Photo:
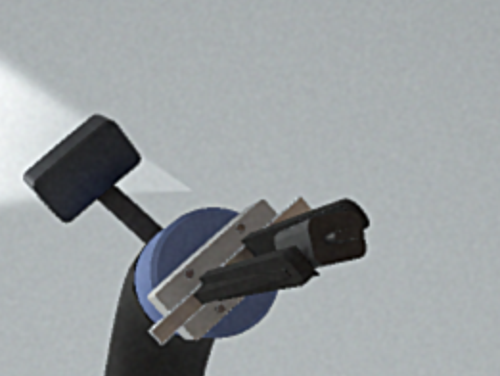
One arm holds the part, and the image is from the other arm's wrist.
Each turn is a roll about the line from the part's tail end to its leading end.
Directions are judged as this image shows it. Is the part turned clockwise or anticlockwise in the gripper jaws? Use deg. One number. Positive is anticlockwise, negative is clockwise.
-28.9

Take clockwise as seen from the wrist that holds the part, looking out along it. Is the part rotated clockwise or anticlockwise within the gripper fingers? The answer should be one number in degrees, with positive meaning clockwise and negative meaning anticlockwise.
-28.9

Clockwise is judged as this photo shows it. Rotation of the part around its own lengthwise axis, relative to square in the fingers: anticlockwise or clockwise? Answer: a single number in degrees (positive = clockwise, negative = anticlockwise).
28.9

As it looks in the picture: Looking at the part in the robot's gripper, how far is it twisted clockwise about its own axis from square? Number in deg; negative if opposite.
28.9
